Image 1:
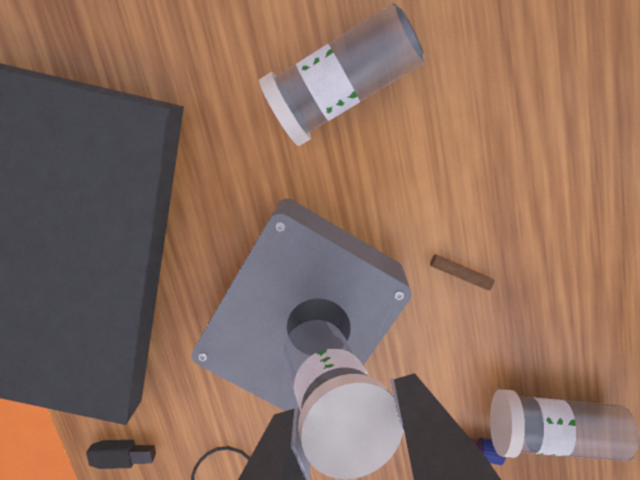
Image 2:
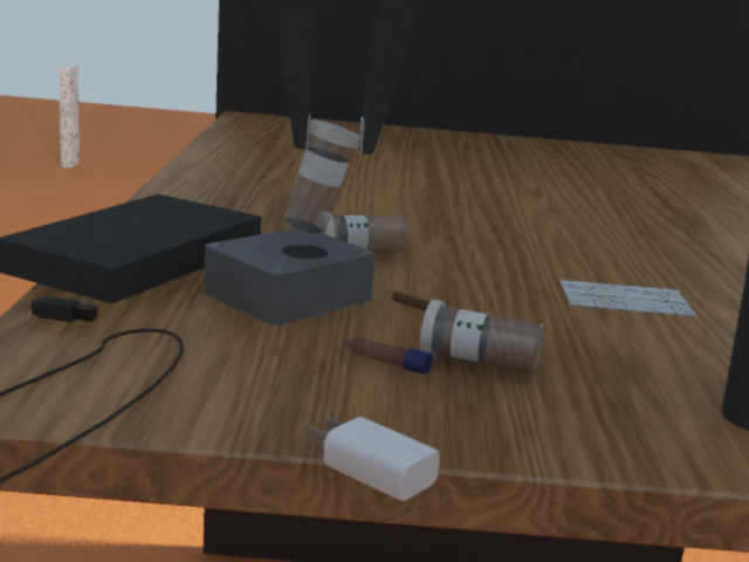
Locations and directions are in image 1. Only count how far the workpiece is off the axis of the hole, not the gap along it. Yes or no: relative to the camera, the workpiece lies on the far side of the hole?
Yes
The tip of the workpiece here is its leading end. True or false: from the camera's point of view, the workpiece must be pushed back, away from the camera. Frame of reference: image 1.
False
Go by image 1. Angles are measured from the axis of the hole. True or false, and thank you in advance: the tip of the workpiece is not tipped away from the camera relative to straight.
False
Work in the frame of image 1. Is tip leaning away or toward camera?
away
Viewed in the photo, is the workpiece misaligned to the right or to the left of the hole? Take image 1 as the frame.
Left
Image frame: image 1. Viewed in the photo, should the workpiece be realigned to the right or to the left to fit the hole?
Right
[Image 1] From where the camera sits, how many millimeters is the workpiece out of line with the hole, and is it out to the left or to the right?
1 mm, to the left
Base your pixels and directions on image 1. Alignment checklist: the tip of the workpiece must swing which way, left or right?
right
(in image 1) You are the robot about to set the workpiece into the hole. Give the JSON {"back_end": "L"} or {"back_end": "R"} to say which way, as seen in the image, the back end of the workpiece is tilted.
{"back_end": "R"}
